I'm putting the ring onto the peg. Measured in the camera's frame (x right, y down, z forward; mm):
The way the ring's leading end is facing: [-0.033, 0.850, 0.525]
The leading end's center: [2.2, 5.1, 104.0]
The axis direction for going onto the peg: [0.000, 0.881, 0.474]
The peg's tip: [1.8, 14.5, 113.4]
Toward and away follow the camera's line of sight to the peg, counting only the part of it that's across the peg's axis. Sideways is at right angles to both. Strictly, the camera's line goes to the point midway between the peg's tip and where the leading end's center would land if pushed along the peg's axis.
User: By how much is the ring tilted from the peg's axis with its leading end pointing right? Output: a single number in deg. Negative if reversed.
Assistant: -2
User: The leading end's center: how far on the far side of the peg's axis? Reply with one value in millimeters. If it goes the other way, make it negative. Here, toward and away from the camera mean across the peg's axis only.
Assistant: -3.8
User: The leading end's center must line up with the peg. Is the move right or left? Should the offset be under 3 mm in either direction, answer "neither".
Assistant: neither
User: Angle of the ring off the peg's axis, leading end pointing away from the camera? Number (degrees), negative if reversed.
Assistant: 3
